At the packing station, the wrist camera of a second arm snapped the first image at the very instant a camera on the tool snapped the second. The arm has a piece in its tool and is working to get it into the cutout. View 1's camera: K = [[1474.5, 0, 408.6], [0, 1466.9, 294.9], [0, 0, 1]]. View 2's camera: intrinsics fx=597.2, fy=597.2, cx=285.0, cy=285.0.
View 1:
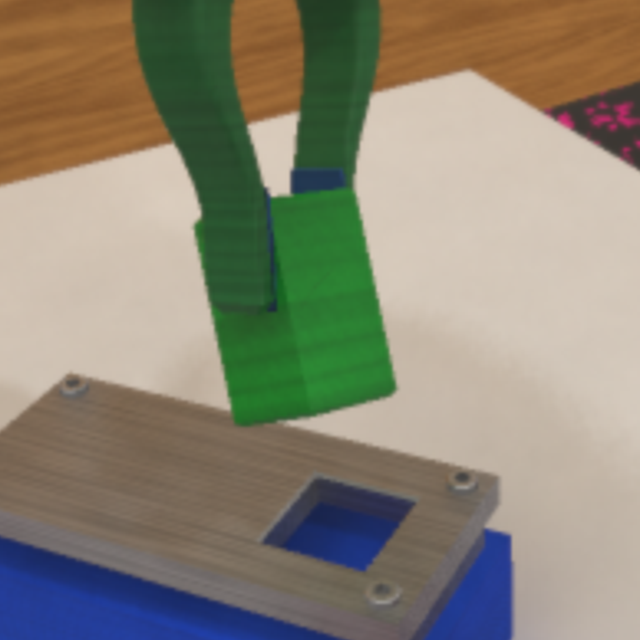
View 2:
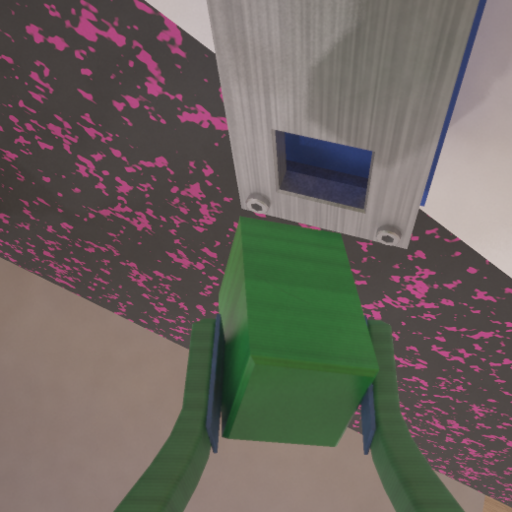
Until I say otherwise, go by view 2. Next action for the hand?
Swing the piece's tail end 18 degrees left and 27 degrees away from the camera, pivoting on its tip. Twist it 15 degrees counterclockwise, as seen from its tail end. Move the piece 2.5 mm right and 0.6 mm away from the camera. Then guide it straight in.
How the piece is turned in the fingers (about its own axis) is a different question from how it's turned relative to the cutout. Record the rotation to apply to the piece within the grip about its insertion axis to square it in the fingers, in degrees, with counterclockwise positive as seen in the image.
+16°
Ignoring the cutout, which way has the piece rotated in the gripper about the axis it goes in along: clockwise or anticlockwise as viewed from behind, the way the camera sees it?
clockwise
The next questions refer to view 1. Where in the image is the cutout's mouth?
(339, 519)
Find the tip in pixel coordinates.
(316, 411)
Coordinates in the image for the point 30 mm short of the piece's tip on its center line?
(283, 251)
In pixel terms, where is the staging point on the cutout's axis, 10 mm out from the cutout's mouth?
(335, 477)
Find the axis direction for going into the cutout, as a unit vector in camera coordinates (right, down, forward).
[0.05, 0.86, 0.50]
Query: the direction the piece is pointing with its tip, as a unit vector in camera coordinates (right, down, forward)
[0.20, 0.98, -0.01]
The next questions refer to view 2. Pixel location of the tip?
(277, 262)
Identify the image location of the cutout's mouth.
(321, 173)
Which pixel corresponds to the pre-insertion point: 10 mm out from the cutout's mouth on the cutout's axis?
(309, 207)
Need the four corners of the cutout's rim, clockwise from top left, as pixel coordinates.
(274, 131), (371, 153), (363, 211), (278, 191)
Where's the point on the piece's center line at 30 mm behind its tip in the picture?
(292, 368)
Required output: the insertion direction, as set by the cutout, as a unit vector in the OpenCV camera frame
[0.30, -0.85, 0.43]
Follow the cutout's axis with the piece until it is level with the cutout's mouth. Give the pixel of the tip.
(311, 168)
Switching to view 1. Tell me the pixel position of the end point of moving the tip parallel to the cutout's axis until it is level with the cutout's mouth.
(328, 525)
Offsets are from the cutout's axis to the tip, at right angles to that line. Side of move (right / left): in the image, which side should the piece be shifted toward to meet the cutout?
Right
